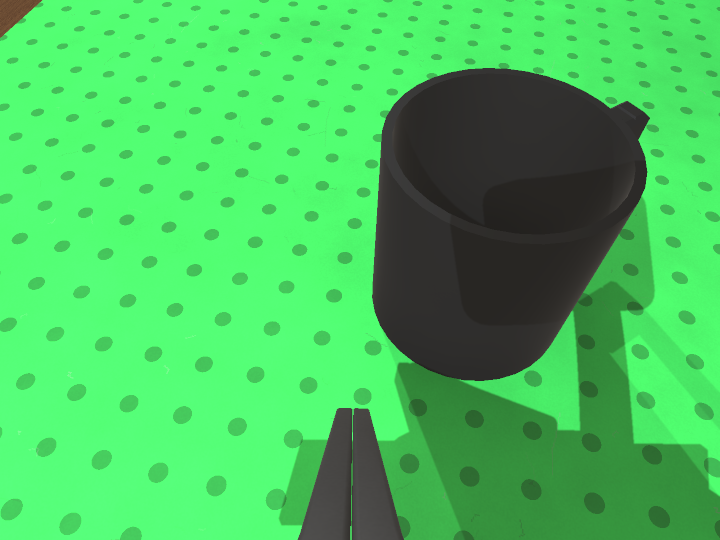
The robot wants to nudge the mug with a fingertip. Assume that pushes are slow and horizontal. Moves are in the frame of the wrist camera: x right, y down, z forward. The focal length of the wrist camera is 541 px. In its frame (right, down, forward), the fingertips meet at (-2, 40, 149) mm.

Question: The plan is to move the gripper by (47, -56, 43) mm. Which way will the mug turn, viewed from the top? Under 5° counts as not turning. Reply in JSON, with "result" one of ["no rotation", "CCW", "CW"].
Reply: {"result": "no rotation"}
